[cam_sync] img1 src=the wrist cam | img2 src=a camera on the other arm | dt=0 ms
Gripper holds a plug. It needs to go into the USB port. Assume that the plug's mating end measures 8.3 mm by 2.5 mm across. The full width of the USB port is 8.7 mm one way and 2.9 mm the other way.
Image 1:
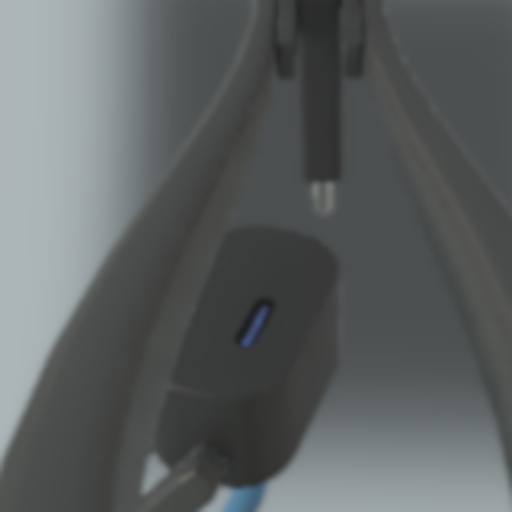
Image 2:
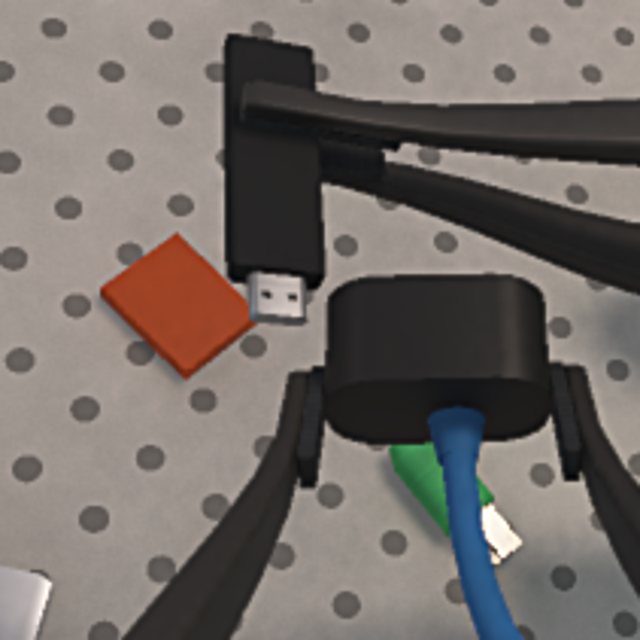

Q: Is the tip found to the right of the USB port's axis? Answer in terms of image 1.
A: Yes
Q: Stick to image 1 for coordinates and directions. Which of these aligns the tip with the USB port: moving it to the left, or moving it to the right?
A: Left
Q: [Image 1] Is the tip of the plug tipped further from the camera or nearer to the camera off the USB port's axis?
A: Nearer
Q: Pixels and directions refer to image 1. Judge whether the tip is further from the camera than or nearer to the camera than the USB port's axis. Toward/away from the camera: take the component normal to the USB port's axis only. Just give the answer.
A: Further
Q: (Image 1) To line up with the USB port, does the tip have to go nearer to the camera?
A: Yes
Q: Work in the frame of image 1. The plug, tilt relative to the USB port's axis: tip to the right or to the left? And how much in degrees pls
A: 0 deg
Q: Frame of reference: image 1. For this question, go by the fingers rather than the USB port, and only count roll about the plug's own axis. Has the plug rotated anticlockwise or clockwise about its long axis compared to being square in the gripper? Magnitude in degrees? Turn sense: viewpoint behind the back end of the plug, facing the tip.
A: Clockwise, 2 deg
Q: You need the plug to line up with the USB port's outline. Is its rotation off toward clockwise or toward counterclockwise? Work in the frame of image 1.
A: It's off toward counterclockwise.
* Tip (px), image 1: (324, 196)
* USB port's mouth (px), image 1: (255, 321)
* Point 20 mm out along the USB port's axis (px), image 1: (247, 197)
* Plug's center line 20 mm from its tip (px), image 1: (321, 73)
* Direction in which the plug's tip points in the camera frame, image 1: [-0.02, 0.88, 0.47]
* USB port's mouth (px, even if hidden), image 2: (453, 319)
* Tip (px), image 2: (278, 321)
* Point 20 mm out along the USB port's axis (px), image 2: (449, 204)
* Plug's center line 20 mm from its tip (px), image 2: (273, 202)
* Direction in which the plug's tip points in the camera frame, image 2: [0.11, 0.90, -0.42]
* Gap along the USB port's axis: 0.4 mm
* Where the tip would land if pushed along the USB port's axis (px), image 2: (278, 323)
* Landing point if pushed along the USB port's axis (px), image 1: (324, 198)
